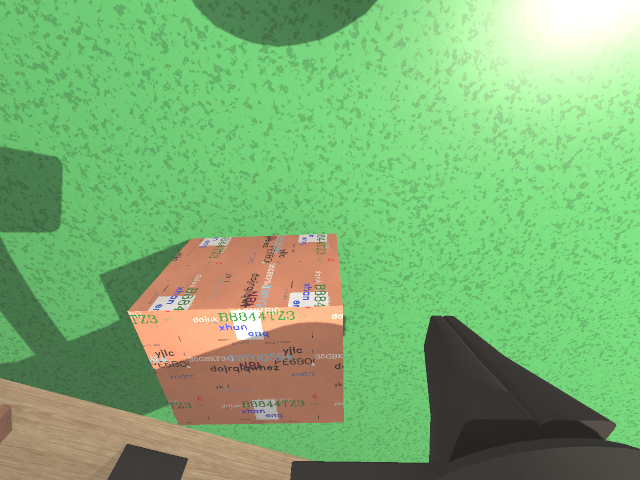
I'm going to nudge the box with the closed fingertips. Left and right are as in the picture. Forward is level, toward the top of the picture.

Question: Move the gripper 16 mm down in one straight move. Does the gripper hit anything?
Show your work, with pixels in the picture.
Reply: Path of the gripper's tip: (437, 330) to (425, 304)
Height above the table: 52 mm to 36 mm
Nothing is in the way.
Answer: No

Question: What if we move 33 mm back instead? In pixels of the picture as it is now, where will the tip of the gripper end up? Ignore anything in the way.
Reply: (424, 385)

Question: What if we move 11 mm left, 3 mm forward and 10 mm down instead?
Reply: (404, 307)

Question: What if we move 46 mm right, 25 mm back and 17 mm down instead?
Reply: (510, 343)

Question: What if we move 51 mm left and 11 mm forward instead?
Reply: (307, 308)
